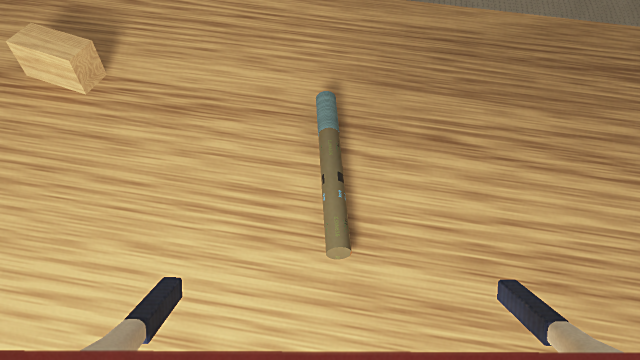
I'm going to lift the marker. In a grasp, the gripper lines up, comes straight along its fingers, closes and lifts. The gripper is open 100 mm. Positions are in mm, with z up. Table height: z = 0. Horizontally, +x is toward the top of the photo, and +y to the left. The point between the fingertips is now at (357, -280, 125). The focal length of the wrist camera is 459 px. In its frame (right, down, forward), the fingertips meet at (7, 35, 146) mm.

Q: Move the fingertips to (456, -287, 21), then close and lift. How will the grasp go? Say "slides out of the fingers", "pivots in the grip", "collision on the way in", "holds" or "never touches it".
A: never touches it

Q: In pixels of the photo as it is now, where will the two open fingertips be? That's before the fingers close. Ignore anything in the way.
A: (258, 209) and (417, 210)

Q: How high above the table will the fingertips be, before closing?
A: 21 mm

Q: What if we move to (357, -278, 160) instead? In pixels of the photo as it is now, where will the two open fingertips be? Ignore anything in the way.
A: (145, 230) and (533, 234)

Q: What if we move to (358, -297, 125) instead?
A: (235, 283) and (546, 285)

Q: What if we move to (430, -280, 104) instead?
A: (222, 153) and (443, 156)

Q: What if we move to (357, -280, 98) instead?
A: (198, 319) and (472, 320)

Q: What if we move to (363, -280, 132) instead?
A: (181, 258) and (499, 260)

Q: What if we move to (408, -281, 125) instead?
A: (209, 162) and (468, 165)

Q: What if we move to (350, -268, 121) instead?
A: (143, 313) and (459, 315)

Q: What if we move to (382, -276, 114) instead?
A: (190, 236) and (459, 238)
